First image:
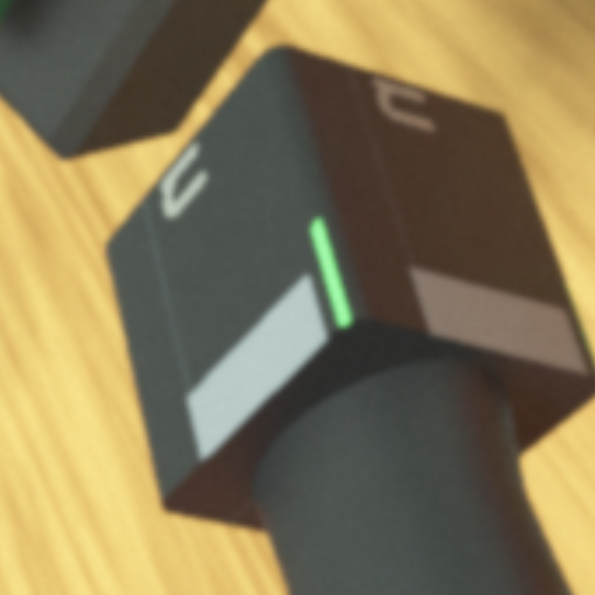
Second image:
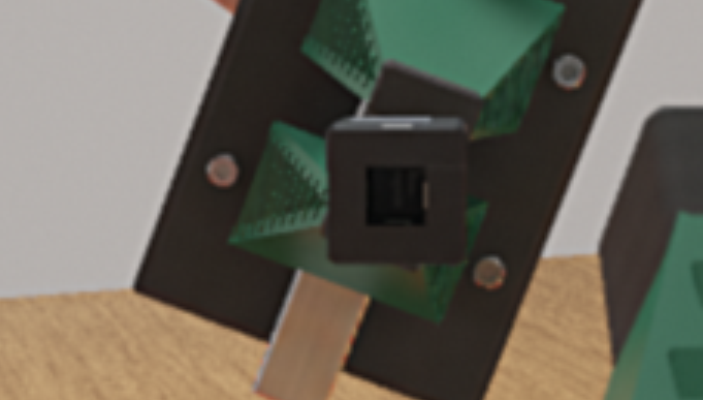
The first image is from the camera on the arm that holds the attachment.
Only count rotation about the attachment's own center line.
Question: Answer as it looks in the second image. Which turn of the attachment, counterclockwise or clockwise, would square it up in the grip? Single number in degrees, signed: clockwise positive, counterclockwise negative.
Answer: 21
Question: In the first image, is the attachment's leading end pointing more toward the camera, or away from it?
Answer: Away
